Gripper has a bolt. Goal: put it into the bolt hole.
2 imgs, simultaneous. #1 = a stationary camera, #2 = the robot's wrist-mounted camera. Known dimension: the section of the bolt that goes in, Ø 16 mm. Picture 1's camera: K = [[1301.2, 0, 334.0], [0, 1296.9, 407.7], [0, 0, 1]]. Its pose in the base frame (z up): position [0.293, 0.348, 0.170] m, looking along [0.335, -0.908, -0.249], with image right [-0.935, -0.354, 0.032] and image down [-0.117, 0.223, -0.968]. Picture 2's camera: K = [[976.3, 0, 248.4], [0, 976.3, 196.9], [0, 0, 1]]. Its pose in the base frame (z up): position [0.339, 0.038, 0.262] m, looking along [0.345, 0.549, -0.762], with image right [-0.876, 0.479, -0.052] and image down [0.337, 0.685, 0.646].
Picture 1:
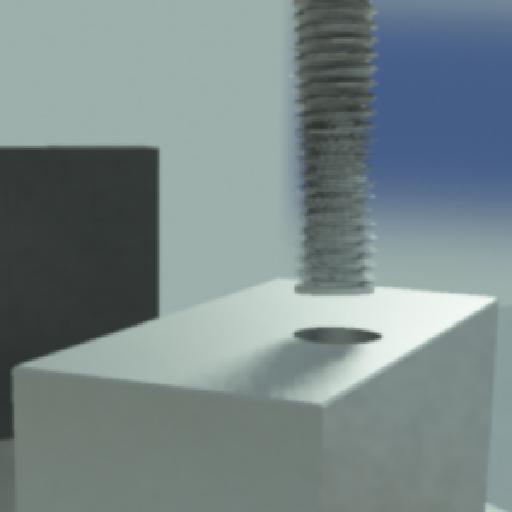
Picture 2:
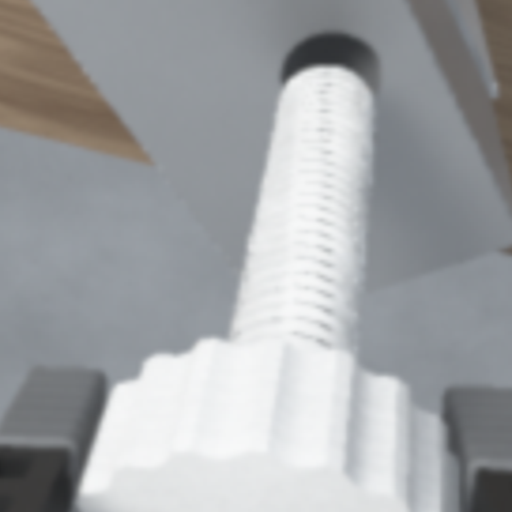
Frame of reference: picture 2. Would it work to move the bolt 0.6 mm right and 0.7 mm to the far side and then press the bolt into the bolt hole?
No. That move goes the wrong way. Tilt the bolt's back end 5° right and 3° to the far side, pivoting on its leading end. Move the bolt 0.6 mm right and 0.7 mm to the near side. Then guide it straight in.
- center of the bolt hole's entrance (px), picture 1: (337, 335)
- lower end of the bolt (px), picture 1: (334, 293)
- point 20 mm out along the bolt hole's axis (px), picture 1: (341, 229)
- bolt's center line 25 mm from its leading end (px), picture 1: (334, 158)
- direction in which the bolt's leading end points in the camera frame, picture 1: [0.00, 0.99, 0.16]
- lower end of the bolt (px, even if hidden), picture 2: (328, 106)
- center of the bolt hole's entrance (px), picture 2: (331, 76)
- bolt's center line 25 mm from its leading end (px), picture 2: (314, 200)
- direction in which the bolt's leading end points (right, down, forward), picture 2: [0.14, -0.61, 0.78]
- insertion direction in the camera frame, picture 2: [0.05, -0.65, 0.76]
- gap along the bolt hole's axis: 8.0 mm
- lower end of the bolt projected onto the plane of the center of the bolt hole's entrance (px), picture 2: (327, 79)
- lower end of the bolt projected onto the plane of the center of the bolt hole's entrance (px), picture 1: (332, 335)

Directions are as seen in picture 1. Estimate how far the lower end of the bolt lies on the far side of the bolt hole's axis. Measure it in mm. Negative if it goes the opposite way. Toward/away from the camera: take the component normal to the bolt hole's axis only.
0.0
